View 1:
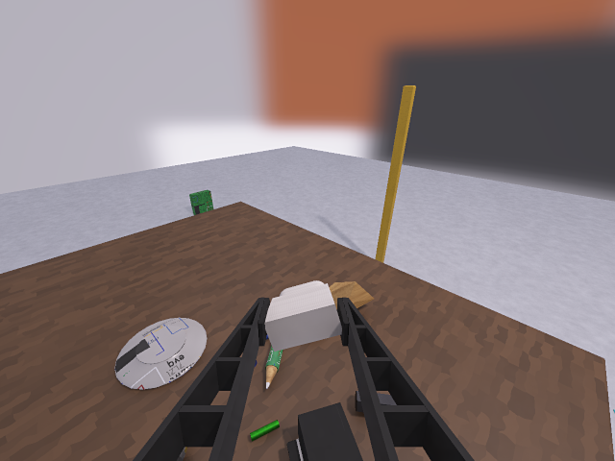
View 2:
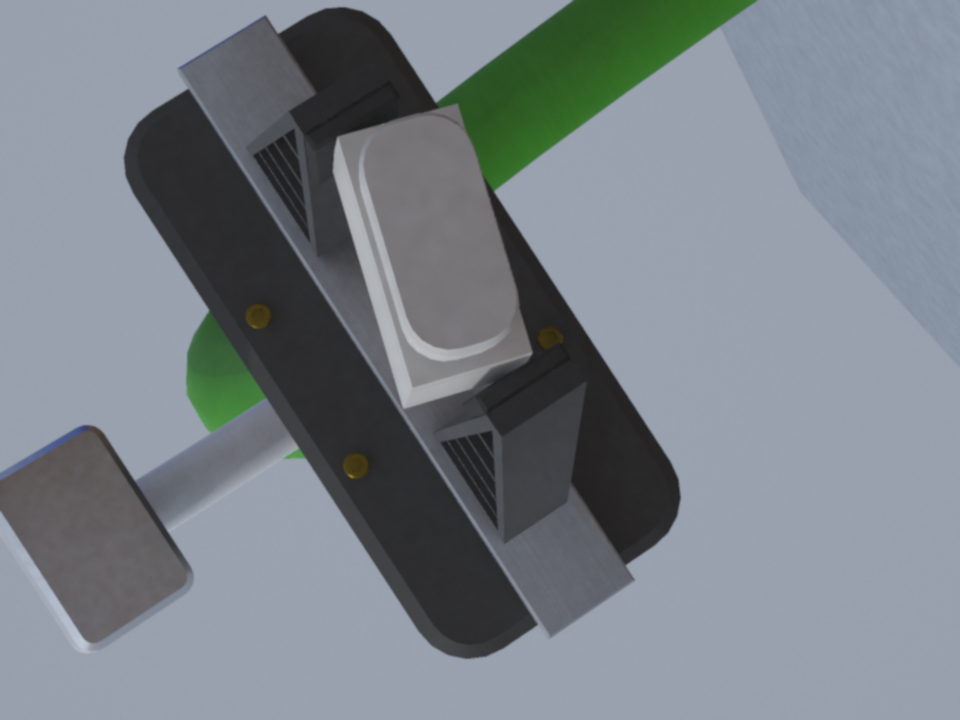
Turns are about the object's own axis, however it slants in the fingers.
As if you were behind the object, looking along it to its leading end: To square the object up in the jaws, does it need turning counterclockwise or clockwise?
clockwise

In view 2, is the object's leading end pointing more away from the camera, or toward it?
toward

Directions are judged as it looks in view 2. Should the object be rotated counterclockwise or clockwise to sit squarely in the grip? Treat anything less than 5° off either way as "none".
counterclockwise

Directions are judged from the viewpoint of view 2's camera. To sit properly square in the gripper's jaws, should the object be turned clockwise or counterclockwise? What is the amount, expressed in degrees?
16.6° counterclockwise

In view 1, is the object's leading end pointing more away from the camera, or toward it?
away
